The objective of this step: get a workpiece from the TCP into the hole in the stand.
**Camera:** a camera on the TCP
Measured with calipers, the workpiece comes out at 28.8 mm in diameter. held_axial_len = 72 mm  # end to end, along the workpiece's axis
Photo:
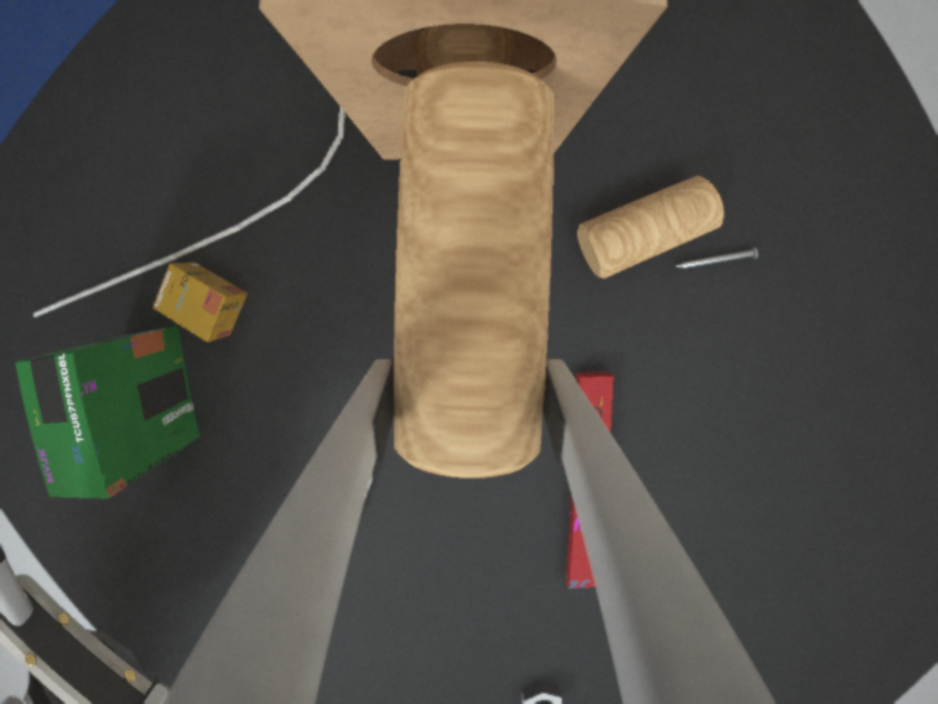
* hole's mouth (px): (464, 63)
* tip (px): (479, 86)
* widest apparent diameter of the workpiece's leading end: 128 px
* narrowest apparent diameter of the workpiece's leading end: 45 px
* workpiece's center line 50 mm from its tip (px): (470, 342)
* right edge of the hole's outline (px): (555, 66)
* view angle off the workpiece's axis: 68°
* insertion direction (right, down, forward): [0.00, -0.99, -0.16]
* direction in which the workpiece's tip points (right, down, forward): [0.03, -0.99, -0.14]
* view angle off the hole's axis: 67°
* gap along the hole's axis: 2.6 mm
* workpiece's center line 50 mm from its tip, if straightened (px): (479, 341)
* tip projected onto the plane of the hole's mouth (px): (479, 74)
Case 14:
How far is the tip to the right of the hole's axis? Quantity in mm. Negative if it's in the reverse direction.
2.9
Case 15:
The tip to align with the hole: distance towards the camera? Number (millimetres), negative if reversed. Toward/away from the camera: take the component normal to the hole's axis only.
5.9
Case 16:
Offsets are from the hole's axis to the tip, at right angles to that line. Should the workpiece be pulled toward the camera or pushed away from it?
pulled
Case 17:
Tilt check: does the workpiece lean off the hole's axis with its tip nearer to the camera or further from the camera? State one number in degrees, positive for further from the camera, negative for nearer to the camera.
1
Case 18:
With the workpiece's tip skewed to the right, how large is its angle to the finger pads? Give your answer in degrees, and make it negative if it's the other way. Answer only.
2
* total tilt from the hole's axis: 2°
